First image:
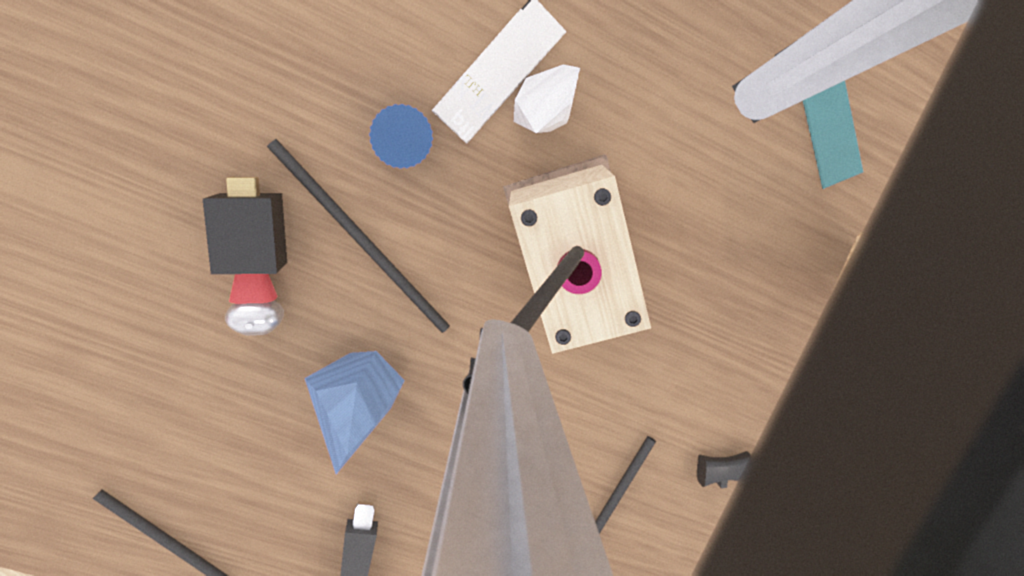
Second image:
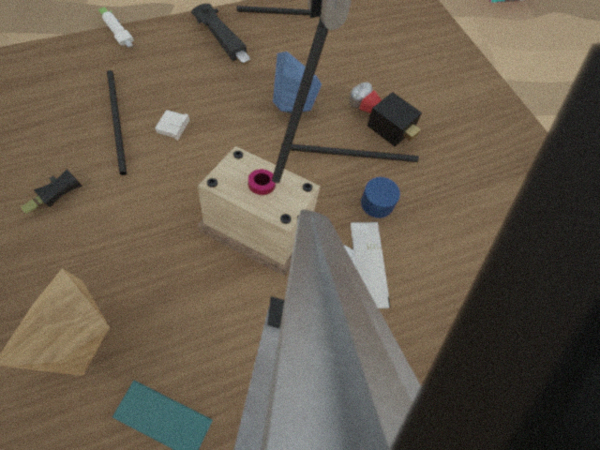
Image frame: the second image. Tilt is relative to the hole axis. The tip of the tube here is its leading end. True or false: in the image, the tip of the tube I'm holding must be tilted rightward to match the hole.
True
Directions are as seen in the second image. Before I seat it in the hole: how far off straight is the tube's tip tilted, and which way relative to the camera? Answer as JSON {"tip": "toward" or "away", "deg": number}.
{"tip": "toward", "deg": 13}
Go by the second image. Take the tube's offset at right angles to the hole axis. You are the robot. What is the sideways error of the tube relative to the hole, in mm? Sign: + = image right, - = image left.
+7.3 mm
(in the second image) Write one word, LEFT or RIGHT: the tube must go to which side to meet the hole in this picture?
LEFT
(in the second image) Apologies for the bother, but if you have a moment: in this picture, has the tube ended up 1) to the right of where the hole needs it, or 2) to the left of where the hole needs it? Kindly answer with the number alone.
1
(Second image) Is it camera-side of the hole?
Yes.
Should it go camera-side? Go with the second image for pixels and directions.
No.
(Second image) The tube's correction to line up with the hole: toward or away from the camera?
Away
